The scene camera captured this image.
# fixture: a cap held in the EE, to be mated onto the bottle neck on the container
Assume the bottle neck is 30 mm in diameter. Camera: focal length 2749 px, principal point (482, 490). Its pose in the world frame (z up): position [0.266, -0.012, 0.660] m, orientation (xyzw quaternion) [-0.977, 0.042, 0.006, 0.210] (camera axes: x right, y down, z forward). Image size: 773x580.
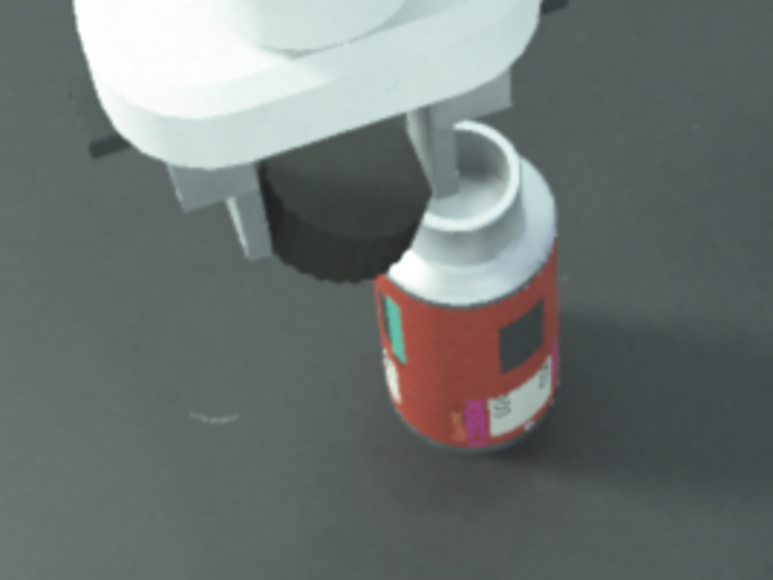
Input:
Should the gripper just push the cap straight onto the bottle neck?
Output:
Not yet. Tilt the cap's rear end 17.9° left and 6.2° closer to the camera, pivoting on its lower end. Move the cap 0.029 m right and 0.028 m farther from the camera. Then guide it straight on.
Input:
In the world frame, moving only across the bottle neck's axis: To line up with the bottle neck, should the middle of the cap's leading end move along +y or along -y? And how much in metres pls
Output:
+y, 0.029 m
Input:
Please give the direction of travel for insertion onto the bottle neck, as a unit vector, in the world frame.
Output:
[0.00, 0.00, -1.00]
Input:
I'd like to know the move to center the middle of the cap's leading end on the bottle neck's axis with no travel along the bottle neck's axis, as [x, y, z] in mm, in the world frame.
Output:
[28.1, 29.2, 0.0]
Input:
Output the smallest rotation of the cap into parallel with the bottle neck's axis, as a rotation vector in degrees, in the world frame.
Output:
[7, -18, 0]
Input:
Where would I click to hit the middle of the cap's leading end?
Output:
(332, 213)
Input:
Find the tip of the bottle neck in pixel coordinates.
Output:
(458, 174)
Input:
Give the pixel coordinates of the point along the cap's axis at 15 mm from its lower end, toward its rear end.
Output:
(348, 171)
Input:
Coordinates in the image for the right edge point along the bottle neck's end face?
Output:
(519, 167)
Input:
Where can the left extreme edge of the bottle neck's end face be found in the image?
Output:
(396, 181)
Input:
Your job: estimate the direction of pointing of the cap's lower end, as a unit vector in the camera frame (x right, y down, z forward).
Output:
[-0.27, 0.51, 0.82]
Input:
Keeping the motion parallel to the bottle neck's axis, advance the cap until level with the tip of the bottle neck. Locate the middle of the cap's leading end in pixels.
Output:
(345, 294)
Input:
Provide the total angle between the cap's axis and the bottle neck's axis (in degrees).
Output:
18.9°
